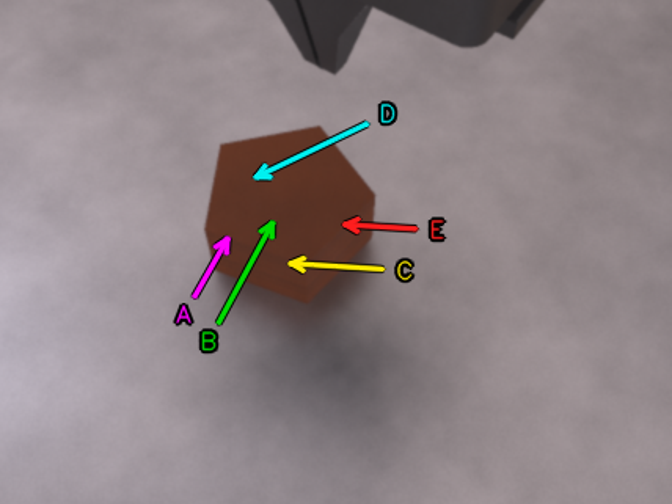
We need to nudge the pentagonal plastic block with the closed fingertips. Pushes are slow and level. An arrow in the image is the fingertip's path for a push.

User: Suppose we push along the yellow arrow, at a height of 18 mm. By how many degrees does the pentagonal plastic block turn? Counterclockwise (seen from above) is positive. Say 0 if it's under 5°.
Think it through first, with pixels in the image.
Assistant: The push goes from (382, 269) to (291, 263).
In the image, it goes mostly left.
The center of mass is at (287, 211). Projected to the push's height, it's at (286, 207).
The push's line passes below the center of mass.
Pushing left, below the center of mass, turns it clockwise.
Answer: -25
